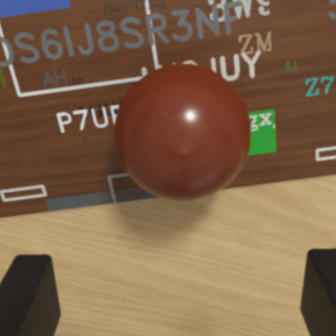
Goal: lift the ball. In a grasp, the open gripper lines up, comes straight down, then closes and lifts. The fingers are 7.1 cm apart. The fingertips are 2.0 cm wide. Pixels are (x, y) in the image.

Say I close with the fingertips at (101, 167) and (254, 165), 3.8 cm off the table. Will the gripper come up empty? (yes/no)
no
